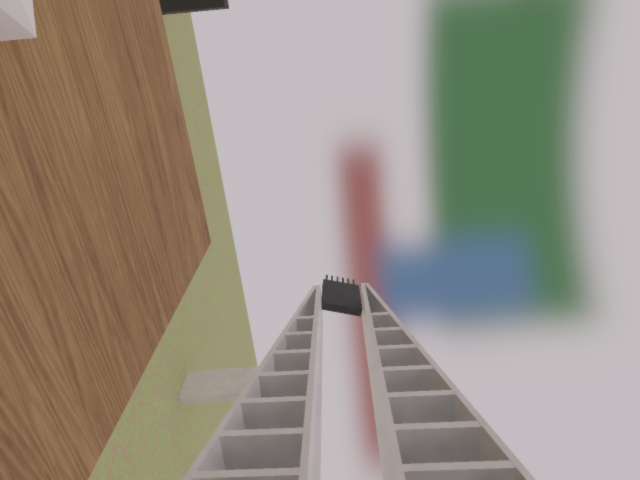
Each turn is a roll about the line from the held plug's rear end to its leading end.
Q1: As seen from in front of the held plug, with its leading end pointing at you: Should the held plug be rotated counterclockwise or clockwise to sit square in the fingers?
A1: clockwise
